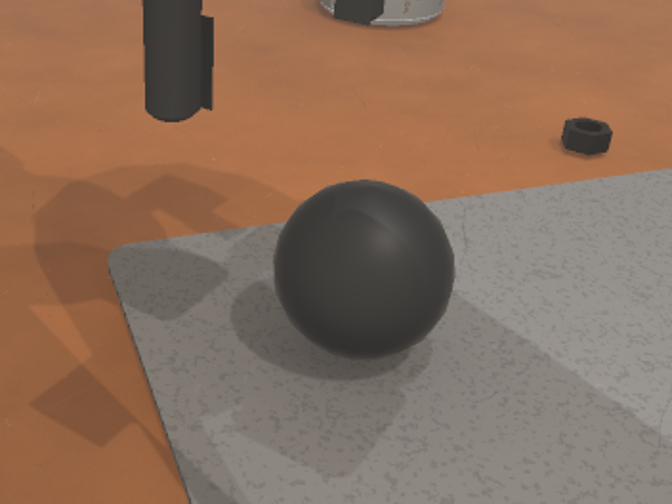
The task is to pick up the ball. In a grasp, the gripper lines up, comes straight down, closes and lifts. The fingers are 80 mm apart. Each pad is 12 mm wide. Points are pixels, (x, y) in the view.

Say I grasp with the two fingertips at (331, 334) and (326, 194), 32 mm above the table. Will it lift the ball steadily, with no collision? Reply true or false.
true
